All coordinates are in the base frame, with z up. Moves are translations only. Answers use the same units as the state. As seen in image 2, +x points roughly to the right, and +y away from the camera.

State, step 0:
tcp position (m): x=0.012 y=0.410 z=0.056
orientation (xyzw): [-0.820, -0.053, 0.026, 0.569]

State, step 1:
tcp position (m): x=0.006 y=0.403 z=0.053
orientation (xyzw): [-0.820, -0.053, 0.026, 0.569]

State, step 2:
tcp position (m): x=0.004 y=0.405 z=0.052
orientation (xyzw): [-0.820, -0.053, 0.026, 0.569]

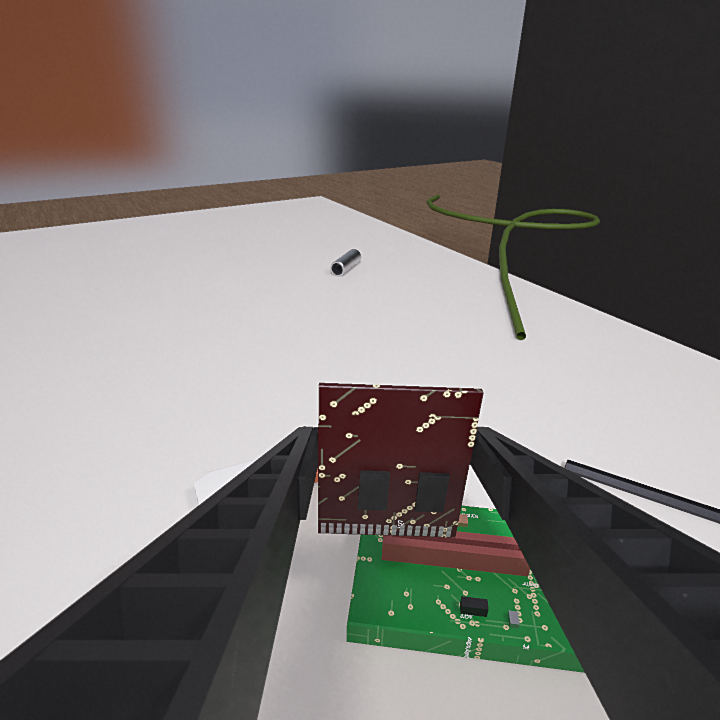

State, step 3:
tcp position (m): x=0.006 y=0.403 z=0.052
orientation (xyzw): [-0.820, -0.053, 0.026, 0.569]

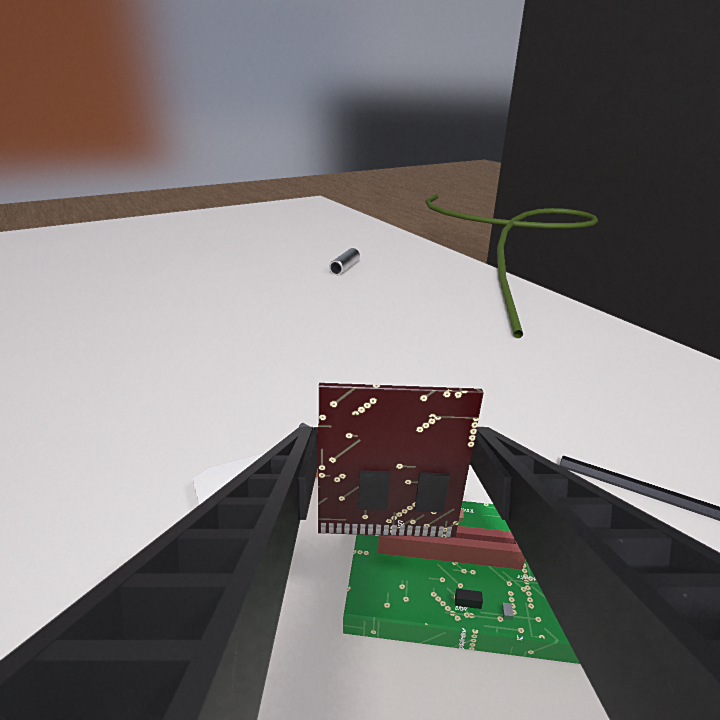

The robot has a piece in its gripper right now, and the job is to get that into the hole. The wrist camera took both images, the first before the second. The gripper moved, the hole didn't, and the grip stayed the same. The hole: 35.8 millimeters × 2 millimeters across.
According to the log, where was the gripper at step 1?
x=0.006 y=0.403 z=0.053
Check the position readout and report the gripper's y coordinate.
0.403
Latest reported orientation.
[-0.820, -0.053, 0.026, 0.569]
